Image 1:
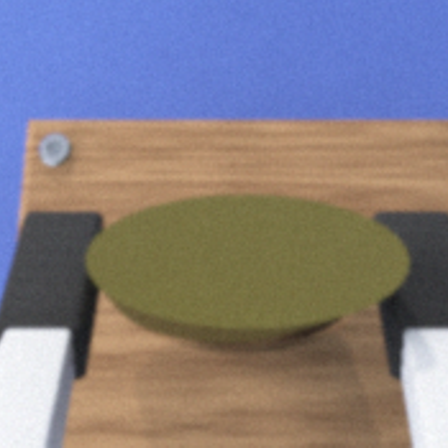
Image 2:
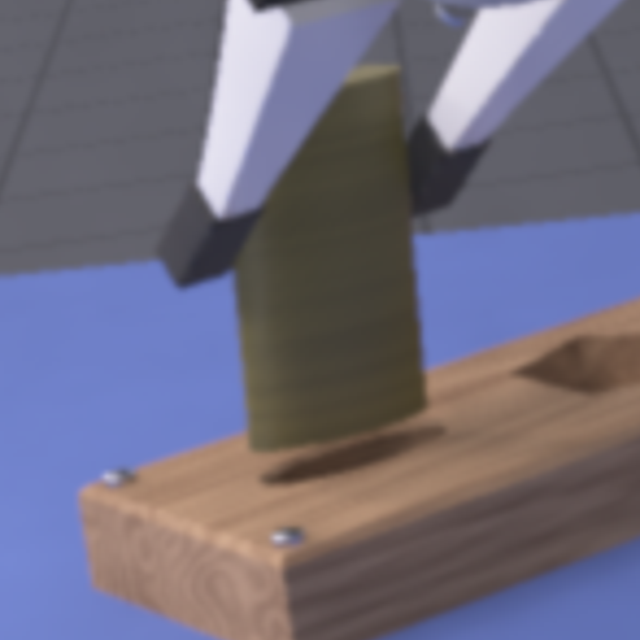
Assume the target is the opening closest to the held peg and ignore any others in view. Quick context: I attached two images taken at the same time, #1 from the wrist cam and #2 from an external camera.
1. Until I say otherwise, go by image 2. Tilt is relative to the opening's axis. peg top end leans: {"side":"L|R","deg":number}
{"side":"R","deg":3}
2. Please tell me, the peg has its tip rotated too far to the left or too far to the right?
Too far to the left.
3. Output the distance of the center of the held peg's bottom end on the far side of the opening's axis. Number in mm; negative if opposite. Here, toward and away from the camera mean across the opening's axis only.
-1.6
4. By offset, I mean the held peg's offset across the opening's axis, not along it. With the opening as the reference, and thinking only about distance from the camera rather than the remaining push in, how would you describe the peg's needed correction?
Further from the camera
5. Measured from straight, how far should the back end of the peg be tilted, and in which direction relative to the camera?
2°, toward the camera
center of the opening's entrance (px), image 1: (241, 296)
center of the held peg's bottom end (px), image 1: (224, 294)
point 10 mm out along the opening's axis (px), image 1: (242, 291)
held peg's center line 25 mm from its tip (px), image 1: (232, 282)
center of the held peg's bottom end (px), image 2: (339, 427)
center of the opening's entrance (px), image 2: (357, 451)
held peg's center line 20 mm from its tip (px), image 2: (329, 307)
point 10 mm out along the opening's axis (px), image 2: (349, 393)
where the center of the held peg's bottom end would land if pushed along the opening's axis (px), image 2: (344, 456)
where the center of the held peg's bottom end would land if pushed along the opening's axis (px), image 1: (224, 297)
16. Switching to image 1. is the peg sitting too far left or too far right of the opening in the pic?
too far left
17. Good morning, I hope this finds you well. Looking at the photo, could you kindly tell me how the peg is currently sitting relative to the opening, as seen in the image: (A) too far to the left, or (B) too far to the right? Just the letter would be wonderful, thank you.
A
